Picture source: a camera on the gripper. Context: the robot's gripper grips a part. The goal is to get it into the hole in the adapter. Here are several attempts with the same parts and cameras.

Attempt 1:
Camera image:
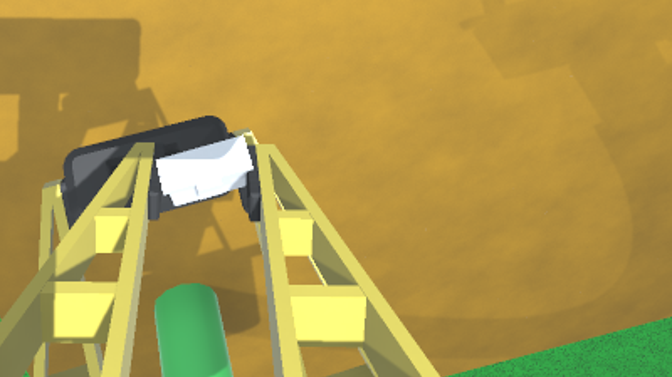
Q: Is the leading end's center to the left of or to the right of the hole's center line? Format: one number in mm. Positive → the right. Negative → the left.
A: 12.8
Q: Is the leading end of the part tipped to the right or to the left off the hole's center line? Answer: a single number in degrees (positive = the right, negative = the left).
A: 2
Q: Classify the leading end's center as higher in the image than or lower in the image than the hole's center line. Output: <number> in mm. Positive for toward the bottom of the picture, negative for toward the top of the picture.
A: 3.6

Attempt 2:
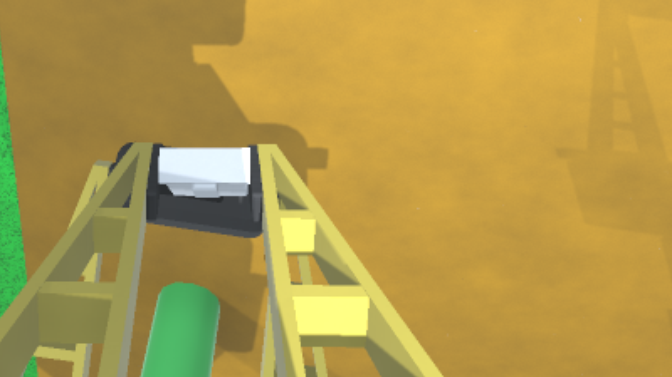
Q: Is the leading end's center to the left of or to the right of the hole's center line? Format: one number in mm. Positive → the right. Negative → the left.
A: 4.6
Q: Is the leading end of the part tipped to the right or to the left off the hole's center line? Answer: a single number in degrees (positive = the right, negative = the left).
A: 4
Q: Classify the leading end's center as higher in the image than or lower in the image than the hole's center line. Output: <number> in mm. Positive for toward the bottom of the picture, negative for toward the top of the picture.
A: 1.4

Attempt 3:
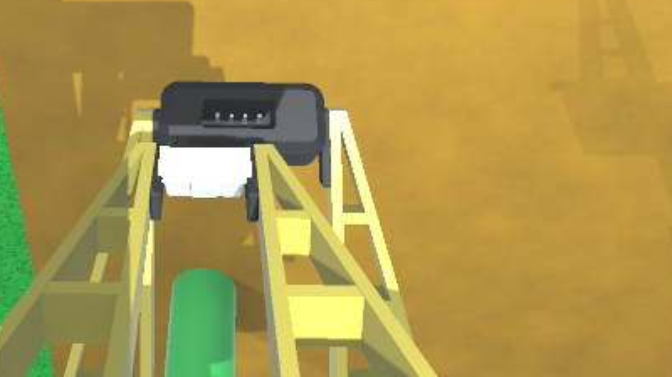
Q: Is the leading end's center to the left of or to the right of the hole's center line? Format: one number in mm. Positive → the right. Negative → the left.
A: -7.2
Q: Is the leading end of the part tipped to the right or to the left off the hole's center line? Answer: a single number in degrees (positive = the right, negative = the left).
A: 0
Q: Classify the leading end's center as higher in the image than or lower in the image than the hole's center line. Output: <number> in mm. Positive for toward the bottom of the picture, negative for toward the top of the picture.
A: 13.9
